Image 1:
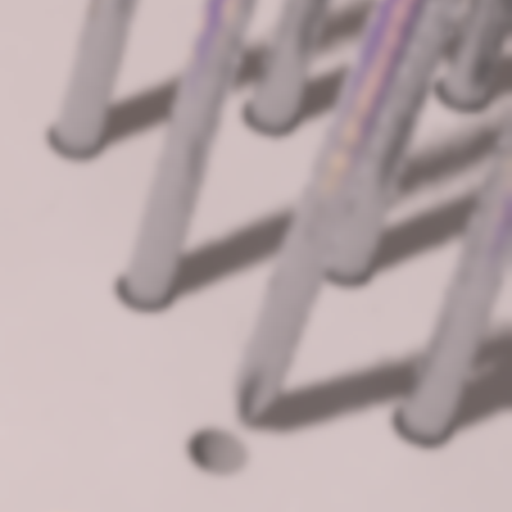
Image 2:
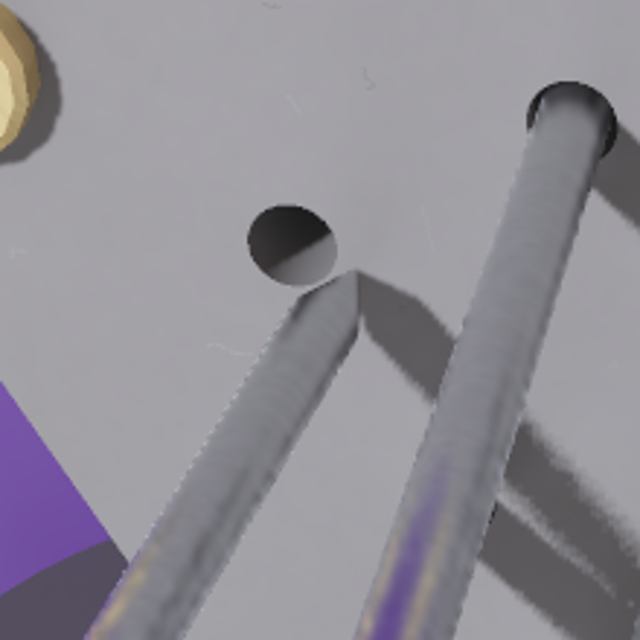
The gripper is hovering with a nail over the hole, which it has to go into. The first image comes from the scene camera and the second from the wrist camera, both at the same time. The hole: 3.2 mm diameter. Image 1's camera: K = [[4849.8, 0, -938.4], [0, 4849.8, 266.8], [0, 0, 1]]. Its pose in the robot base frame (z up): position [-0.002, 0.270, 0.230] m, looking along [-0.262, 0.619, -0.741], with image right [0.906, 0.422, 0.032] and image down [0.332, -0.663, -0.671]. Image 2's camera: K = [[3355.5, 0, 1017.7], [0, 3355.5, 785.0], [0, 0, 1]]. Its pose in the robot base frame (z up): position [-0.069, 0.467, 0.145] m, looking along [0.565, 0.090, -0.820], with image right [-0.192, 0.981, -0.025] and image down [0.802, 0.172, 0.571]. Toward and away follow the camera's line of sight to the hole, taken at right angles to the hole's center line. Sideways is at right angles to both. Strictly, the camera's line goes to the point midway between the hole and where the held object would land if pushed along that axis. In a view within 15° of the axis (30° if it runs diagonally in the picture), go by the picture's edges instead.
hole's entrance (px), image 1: [217, 451]
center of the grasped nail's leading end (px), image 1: [240, 424]
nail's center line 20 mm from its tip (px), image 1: [329, 195]
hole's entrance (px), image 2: [292, 245]
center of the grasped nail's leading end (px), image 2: [353, 274]
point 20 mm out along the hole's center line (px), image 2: [163, 526]
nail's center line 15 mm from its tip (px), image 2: [226, 484]
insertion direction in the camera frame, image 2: [0.03, -0.57, 0.82]
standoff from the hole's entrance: 0 mm
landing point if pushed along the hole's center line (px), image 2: [354, 272]
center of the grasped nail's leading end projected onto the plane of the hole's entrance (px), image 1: [240, 426]
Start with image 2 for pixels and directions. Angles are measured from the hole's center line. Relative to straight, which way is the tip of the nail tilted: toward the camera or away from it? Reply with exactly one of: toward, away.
toward
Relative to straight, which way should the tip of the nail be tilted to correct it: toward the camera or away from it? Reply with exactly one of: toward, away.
away
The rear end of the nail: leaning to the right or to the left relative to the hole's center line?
left
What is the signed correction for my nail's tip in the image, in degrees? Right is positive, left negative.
-4°
